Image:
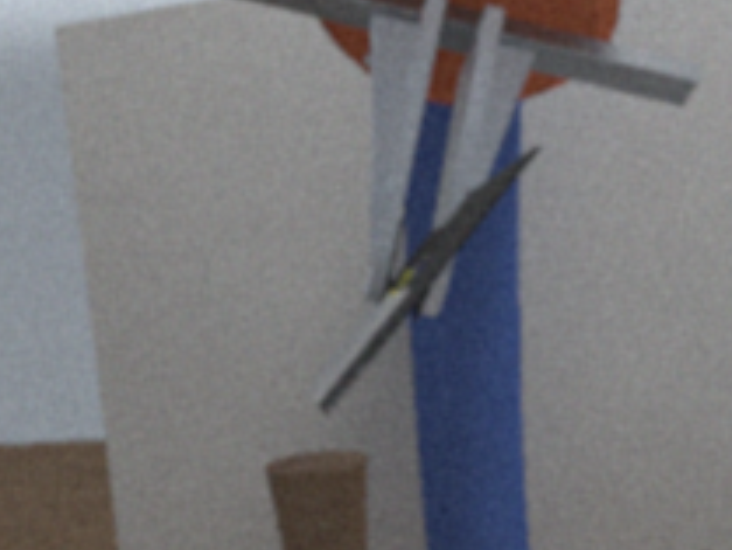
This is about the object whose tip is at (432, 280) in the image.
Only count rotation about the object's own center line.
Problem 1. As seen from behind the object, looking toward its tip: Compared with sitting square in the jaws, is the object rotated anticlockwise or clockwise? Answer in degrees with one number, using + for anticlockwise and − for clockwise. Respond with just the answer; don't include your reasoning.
25.3

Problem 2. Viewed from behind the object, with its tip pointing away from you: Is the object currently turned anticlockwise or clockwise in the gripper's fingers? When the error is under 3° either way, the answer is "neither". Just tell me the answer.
anticlockwise

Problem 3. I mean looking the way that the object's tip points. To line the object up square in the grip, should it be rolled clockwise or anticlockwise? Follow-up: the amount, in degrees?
25.3° clockwise
